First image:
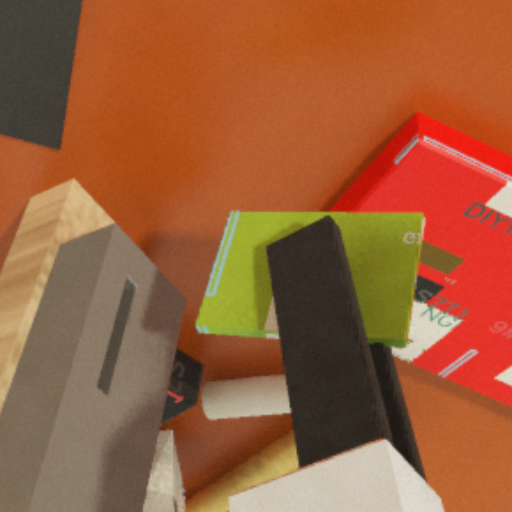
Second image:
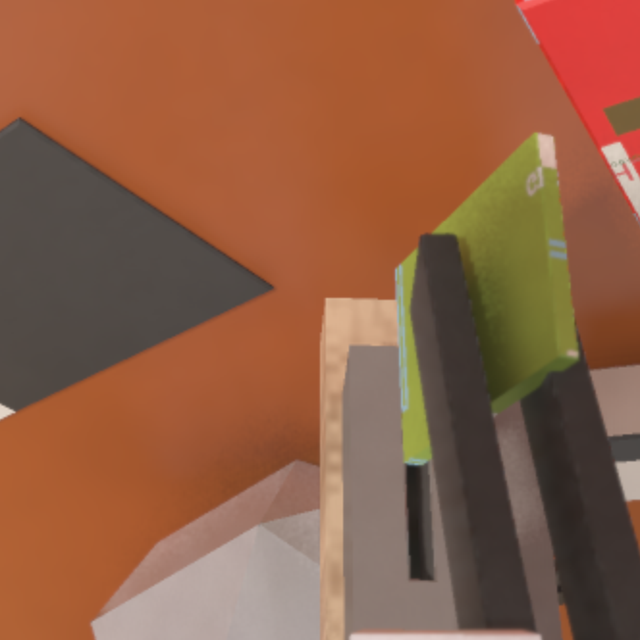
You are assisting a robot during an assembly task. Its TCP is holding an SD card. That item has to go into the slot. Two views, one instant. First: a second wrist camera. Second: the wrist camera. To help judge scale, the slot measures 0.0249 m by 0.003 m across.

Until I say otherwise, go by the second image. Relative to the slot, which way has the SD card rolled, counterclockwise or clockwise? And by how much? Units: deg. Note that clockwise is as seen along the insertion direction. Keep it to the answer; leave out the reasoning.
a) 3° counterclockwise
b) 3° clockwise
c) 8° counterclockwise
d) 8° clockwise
a
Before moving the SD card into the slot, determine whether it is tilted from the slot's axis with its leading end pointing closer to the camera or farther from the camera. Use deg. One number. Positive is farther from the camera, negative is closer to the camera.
3
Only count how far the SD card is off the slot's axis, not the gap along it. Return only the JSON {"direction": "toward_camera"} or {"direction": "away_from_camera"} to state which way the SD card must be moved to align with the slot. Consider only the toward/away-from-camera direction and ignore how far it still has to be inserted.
{"direction": "toward_camera"}
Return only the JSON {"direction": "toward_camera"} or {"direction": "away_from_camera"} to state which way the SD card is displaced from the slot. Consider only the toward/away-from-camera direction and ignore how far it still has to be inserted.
{"direction": "away_from_camera"}
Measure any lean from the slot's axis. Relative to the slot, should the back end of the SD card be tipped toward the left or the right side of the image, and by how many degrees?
Toward the left side, 20 degrees
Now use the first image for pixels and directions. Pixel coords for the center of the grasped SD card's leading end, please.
x=214, y=269
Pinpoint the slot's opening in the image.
x=118, y=333
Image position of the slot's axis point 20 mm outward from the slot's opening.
x=211, y=305
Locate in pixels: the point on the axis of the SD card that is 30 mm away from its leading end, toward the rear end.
x=402, y=276
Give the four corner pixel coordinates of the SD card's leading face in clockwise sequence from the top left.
x=229, y=211, x=232, y=219, x=198, y=332, x=194, y=325
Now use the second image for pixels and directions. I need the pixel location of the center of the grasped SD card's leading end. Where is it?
x=407, y=364
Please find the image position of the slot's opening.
x=418, y=485
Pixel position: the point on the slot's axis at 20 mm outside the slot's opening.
x=439, y=407
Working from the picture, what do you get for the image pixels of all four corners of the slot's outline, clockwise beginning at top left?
x=403, y=399, x=425, y=400, x=435, y=579, x=410, y=578
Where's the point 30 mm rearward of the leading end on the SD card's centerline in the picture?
x=545, y=249
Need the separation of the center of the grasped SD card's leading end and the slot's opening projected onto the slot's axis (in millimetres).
22.3 mm
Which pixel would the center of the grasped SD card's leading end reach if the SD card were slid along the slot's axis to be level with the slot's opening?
x=387, y=455
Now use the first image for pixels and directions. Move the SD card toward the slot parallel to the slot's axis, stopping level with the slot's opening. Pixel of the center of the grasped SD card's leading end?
x=111, y=303
